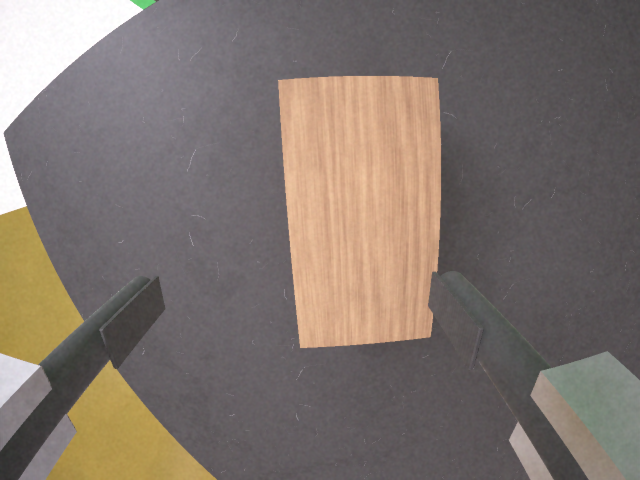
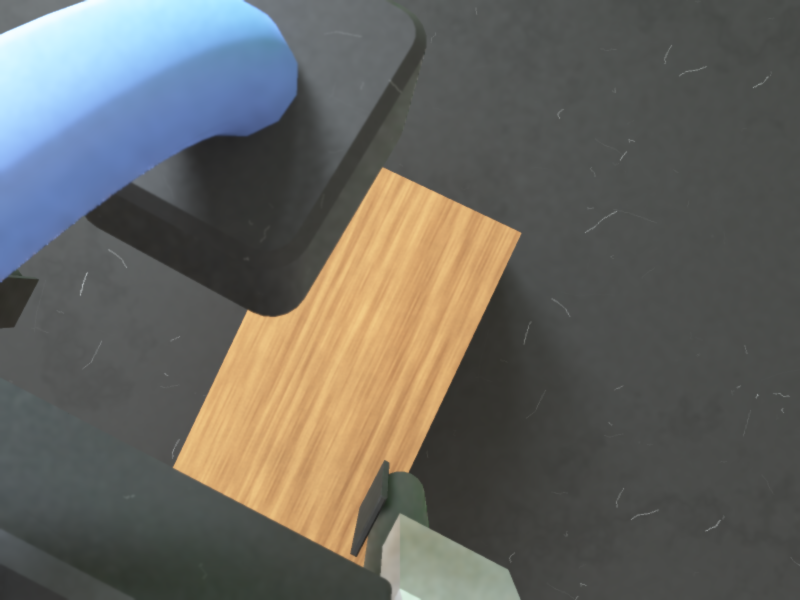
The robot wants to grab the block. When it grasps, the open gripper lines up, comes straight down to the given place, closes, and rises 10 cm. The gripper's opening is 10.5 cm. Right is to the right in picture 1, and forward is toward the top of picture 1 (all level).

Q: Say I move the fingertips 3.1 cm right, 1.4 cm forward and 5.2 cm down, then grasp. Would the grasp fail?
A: No.
